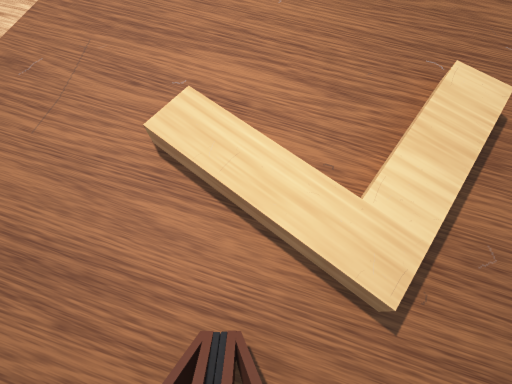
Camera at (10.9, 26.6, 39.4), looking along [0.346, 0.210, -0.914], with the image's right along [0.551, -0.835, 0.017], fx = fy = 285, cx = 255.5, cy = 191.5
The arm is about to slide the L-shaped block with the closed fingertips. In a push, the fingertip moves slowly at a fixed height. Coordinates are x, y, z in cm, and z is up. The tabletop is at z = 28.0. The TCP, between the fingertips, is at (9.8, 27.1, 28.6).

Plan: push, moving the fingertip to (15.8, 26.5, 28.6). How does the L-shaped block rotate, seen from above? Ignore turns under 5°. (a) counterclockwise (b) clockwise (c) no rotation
c

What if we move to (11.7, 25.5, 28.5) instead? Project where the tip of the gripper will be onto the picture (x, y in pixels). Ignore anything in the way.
(288, 316)
